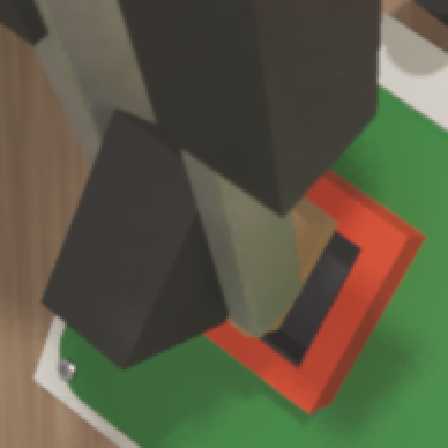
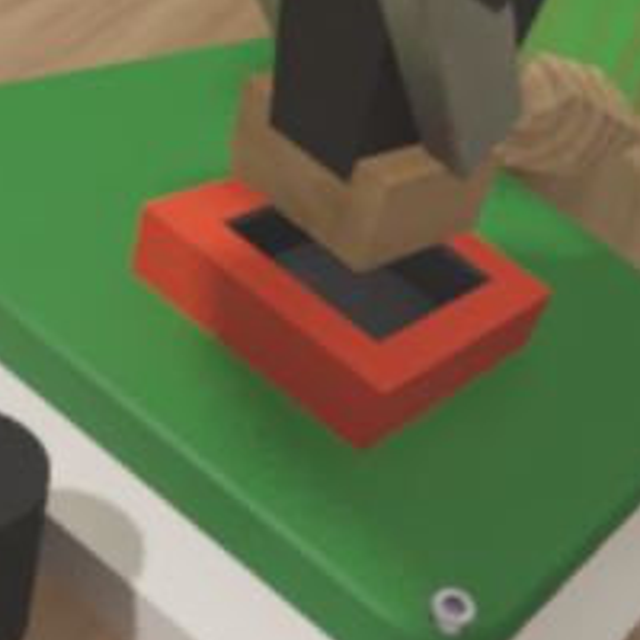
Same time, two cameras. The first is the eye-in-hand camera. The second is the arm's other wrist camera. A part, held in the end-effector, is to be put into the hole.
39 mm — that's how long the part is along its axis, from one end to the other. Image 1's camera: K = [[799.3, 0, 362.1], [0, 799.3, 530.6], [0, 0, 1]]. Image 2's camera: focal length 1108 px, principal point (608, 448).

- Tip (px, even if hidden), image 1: (263, 240)
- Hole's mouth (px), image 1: (275, 272)
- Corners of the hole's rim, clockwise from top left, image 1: (252, 176), (357, 250), (297, 363), (202, 292)
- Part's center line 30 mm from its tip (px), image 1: (159, 245)
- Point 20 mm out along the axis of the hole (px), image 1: (216, 277)
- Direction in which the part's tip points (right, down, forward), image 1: [0.37, -0.34, 0.87]
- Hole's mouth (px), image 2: (365, 252)
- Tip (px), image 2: (354, 203)
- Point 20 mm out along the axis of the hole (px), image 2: (411, 117)
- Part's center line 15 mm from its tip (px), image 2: (389, 90)
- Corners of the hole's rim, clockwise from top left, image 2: (228, 223), (354, 178), (487, 278), (377, 338)
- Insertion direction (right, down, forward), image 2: [-0.41, 0.68, 0.60]
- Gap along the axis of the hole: 9.8 mm
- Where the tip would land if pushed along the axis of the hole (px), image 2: (333, 268)
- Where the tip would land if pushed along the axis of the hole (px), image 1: (289, 240)
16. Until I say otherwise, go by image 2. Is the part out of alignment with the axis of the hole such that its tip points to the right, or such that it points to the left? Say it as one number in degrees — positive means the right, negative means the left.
1
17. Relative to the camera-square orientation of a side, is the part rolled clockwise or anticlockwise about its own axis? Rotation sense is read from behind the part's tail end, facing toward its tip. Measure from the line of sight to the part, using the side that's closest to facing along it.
Clockwise
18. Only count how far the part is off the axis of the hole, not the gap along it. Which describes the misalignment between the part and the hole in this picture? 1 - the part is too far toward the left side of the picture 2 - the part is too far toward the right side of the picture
1
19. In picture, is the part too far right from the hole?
No
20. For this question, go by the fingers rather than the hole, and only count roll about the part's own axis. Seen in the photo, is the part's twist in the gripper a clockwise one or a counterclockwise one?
It's a clockwise twist.
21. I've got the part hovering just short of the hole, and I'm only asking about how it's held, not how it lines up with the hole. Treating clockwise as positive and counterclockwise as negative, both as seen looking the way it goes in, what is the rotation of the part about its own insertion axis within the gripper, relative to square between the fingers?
4°
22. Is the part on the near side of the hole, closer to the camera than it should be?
Yes
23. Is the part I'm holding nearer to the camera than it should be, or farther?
It's nearer than it should be.
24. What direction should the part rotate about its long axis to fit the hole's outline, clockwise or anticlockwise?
Anticlockwise
